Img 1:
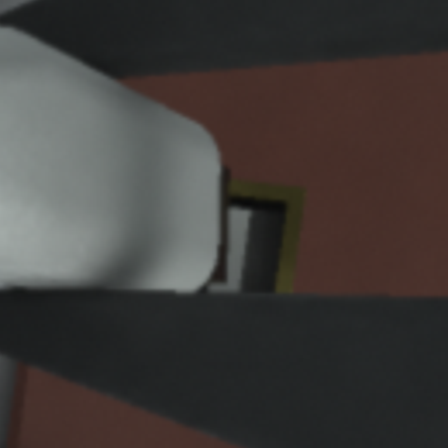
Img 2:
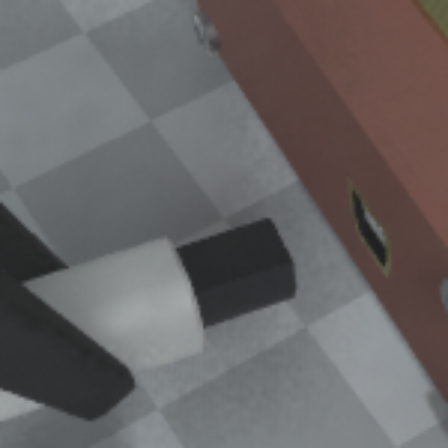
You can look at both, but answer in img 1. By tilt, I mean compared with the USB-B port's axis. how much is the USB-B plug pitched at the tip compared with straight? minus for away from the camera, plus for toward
-3°
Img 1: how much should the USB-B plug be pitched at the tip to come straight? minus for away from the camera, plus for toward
+3°
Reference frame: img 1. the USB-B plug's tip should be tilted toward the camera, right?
yes
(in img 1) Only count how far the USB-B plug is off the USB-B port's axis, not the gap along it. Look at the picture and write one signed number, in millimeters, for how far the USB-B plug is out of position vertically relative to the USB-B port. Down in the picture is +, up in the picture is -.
-1.8 mm
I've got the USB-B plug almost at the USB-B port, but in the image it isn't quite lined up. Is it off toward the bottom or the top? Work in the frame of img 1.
top
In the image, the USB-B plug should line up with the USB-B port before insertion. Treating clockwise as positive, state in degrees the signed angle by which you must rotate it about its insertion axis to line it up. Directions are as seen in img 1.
+8°
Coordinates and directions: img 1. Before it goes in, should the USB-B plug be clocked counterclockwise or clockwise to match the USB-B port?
clockwise
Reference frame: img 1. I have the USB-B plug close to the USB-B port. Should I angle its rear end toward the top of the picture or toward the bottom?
Bottom
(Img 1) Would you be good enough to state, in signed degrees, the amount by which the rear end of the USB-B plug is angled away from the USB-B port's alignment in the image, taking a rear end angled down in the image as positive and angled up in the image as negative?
-5°
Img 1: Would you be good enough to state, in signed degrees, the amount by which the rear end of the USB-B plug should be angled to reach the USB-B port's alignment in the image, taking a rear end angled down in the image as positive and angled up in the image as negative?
+5°
